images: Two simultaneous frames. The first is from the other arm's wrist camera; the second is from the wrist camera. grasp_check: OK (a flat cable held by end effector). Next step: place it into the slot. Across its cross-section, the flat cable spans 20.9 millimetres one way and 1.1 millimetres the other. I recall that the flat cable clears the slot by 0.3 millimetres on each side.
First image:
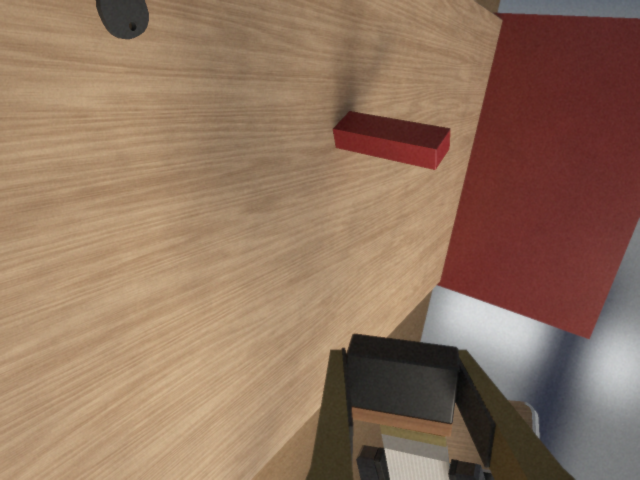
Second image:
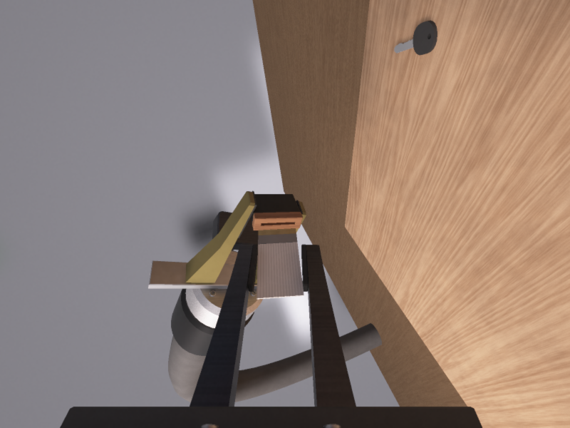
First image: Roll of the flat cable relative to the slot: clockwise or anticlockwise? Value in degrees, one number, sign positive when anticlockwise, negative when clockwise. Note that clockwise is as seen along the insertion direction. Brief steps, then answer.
Across its tip, its midline runs from [380, 422] to [445, 435]
Matched to the slot, that would run from [378, 427] to [446, 430]
So it's rolled about 11° anticlockwise
Answer: 11
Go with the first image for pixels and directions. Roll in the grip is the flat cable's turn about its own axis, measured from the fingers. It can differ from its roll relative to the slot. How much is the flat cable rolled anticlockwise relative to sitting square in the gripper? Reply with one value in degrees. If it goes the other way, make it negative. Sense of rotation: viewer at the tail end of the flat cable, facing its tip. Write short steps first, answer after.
Across its tip, its midline runs from [380, 422] to [445, 435]
Square in the fingers, that would run from [380, 422] to [445, 435]
So it's rolled about 0°
Answer: 0
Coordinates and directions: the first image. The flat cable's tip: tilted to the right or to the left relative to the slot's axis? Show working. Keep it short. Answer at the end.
Tip at [411, 429]
20 mm back along its center line: [419, 477]
If it were straight, that would be at [408, 473]
The difference has a component of 11.1 px to the right
At about 3.13 px/mm, that's 11.1 / 3.13 = 3.5 mm
Its tail end leans asin(3.5 / 20) = 10° that way, so its tip points to the left
Answer: Left
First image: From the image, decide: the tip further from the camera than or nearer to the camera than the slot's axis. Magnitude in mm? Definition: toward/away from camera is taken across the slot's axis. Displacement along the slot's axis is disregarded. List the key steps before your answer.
The first image: tip at [411, 429], slot at [398, 415]
The second image: tip at [277, 229], slot at [278, 223]
Let g be the gap along the axis, d the offset away from the first image's camera, and s the offset to the right in the first image
s ≈ 4.2 mm
In the first image it looks 3.5 mm out along the axis: 0.7 g - 0.71 d + 0.02 s = 3.5
In the second image it looks -1.8 mm across the axis (right is positive): 0.4 d - 0.92 s = -1.8
Solving: g = 10.1 mm, d = 5.2 mm
Answer: Further, 5.2 mm
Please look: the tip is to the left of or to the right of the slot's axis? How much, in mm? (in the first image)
Right, 4.2 mm
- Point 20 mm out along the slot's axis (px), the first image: [395, 462]
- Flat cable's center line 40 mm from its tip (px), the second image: [280, 295]
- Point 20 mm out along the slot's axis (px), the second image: [286, 248]
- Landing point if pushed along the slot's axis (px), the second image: [273, 217]
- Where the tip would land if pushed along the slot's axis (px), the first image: [413, 404]
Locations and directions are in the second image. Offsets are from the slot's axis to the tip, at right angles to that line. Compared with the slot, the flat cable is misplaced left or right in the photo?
Left
